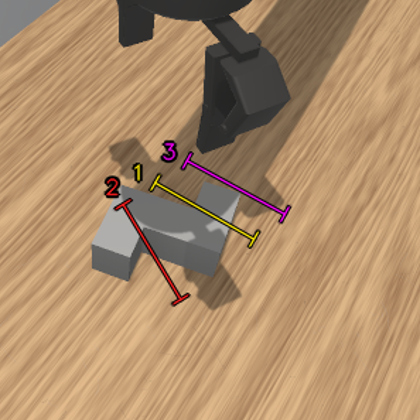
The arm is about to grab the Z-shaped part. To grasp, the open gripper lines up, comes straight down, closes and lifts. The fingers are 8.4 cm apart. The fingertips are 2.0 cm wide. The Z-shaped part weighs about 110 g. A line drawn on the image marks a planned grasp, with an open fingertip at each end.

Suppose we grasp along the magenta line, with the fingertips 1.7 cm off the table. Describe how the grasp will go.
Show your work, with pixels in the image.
Open fingertips: [186, 160] and [284, 214]
Way in: clear.
Between the pads: nothing. They close 0.5 cm to the side of it.
Answer: The fingers miss it, and close on air.
